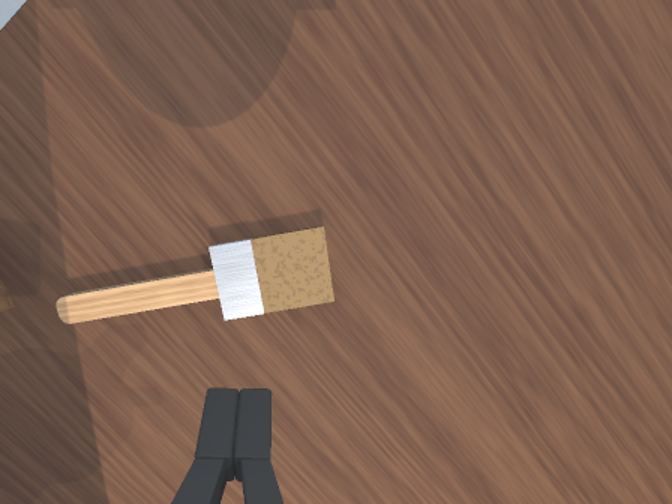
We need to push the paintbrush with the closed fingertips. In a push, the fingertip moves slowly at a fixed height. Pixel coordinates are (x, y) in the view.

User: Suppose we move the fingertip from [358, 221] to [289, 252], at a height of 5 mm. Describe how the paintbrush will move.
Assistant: It slides along with almost no turn.
